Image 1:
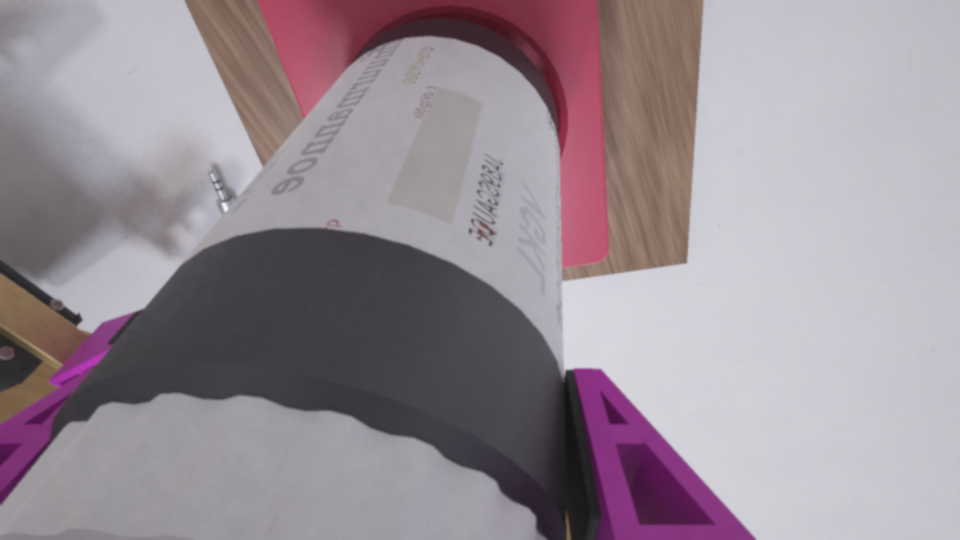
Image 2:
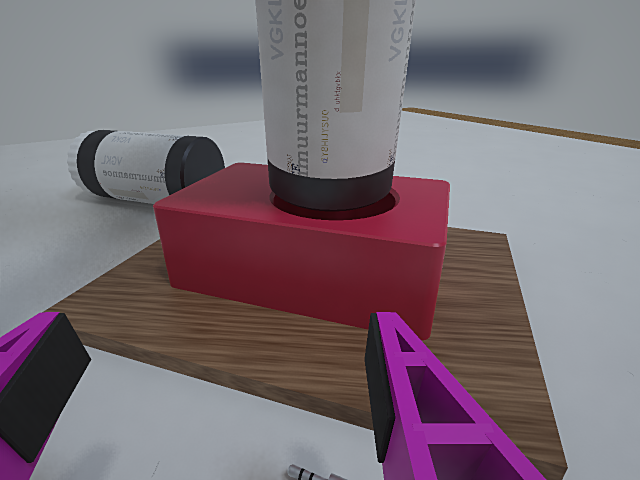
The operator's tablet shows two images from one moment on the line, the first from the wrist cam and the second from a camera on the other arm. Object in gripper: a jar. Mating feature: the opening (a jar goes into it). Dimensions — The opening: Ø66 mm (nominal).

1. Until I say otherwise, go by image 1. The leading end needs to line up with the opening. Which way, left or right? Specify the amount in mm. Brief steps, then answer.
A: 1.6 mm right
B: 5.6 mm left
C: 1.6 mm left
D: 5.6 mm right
Leading end at (448, 133), opening at (454, 131)
Gap along the axis ≈ 6.3 mm
Pushed straight in, it lands at (449, 125)
Its miss has a component of 5.1 px left
Scale that way ≈ 3.27 px/mm
Offset = 5.1 / 3.27 = 1.6 mm
Final answer: A
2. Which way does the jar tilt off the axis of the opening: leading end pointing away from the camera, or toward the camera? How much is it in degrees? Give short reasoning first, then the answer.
If it were straight, the jar would be seen about 22° from end-on
It's seen about 27° from end-on
Its back end leans 27 - 22 = 5° away from the camera, so its leading end points toward the camera
Final answer: toward, 5 degrees
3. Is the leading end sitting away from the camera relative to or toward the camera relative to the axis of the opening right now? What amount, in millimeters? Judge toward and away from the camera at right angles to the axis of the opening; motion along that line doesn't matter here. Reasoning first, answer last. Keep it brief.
Image 1: leading end at (448, 133), opening at (454, 131)
Image 2: leading end at (330, 183), opening at (334, 194)
Let g be the gap along the axis, d the offset away from image 1's camera, and s the offset to the right in image 1
s ≈ -1.5 mm
In image 1 it looks 0.8 mm out along the axis: 0.37 g + 0.93 d + 0.01 s = 0.8
In image 2 it looks 5.8 mm out along the axis: 0.94 g - 0.19 d + 0.28 s = 5.8
Solving: g = 6.3 mm, d = -1.6 mm
Final answer: toward, 1.6 mm
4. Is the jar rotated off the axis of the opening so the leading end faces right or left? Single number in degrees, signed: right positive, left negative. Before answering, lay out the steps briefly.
Leading end at (448, 133)
50 mm back along its center line: (414, 233)
If it were straight, that would be at (437, 220)
The difference has a component of 21.5 px left
At about 4.55 px/mm, that's 21.5 / 4.55 = 4.7 mm
Its back end leans asin(4.7 / 50) = 5° that way, so its leading end points right
Final answer: 5
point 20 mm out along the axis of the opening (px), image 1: (451, 158)
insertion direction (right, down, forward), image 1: [0.00, -0.59, 0.80]
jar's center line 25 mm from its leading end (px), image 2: (331, 137)
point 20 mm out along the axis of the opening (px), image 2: (334, 157)
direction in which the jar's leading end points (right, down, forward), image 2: [0.00, 0.83, 0.56]
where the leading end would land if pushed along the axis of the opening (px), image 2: (330, 194)
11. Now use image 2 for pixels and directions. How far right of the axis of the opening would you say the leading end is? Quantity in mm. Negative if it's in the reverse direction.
-2.2
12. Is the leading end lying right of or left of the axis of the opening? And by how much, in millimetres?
left, 2.2 mm
